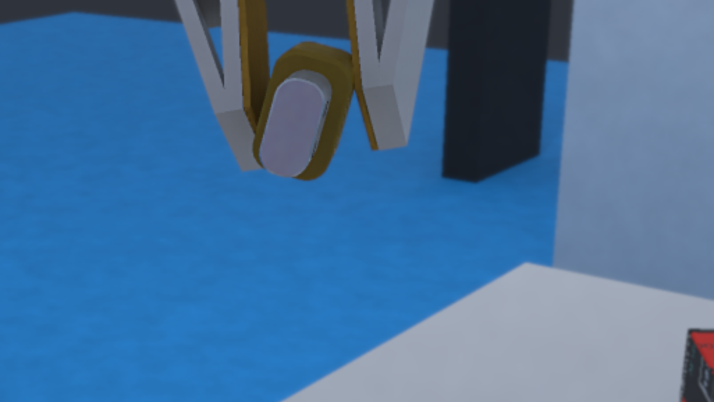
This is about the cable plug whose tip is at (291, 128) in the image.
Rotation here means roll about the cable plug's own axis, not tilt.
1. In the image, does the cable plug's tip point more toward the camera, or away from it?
Toward

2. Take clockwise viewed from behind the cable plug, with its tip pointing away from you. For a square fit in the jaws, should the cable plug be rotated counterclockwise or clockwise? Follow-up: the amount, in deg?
Clockwise, 25 degrees

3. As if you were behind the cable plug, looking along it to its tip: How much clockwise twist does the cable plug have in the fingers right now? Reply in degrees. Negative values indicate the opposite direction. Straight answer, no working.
-25
